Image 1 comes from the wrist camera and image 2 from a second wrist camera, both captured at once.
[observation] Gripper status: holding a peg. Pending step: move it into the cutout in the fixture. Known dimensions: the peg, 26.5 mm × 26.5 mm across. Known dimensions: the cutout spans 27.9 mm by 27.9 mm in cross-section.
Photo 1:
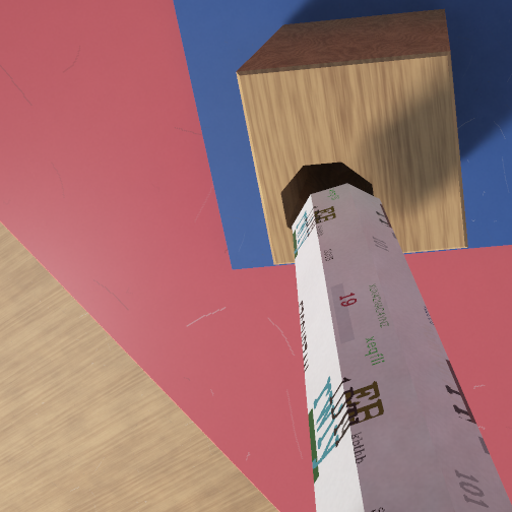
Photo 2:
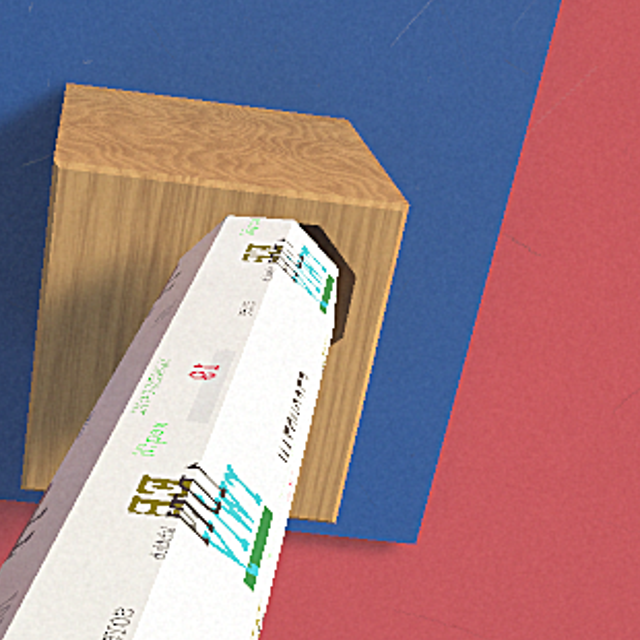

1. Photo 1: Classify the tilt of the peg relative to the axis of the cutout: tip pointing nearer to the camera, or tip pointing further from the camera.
further
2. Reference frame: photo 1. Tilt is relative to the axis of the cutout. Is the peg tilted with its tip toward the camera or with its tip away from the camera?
It's tilted 8° with its tip away from the camera.
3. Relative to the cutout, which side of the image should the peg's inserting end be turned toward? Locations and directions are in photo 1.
Right
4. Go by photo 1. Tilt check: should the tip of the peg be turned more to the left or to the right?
right
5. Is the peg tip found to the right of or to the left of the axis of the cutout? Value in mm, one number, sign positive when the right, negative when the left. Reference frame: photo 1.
+5.4
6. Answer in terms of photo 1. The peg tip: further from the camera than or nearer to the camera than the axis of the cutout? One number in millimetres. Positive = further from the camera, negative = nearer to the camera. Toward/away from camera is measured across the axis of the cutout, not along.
+1.6
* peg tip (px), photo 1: (341, 229)
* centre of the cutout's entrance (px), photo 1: (329, 205)
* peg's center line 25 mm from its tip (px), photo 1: (350, 267)
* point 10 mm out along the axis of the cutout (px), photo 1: (324, 220)
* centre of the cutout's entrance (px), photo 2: (272, 298)
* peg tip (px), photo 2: (257, 294)
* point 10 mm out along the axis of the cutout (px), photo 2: (278, 317)
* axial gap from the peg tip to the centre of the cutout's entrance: 9.4 mm
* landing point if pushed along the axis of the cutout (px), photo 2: (252, 276)
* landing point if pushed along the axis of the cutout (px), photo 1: (344, 214)
